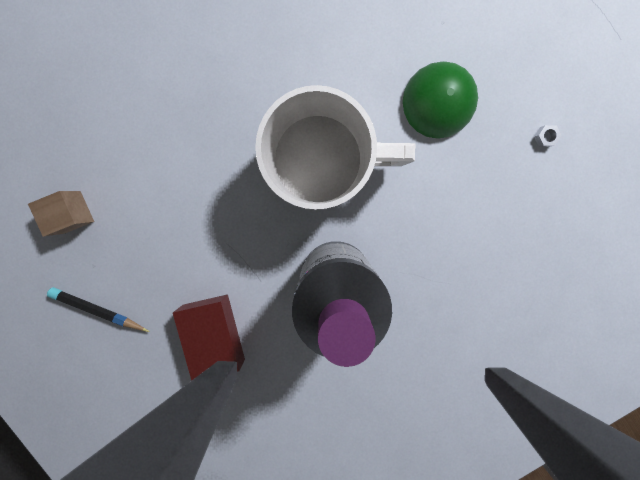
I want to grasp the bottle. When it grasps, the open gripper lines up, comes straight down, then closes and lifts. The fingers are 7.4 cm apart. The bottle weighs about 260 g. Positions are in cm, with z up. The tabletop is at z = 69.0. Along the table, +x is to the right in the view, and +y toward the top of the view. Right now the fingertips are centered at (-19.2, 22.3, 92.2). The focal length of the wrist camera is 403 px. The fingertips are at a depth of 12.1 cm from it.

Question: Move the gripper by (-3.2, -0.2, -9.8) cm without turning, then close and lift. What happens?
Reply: A finger hits the bottle on the way in.

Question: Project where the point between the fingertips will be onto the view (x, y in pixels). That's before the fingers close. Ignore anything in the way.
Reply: (283, 296)

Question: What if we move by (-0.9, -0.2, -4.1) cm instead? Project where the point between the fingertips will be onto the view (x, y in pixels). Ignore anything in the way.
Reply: (328, 333)

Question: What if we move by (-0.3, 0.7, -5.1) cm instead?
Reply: (343, 302)

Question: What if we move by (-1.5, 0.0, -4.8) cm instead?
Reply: (315, 321)
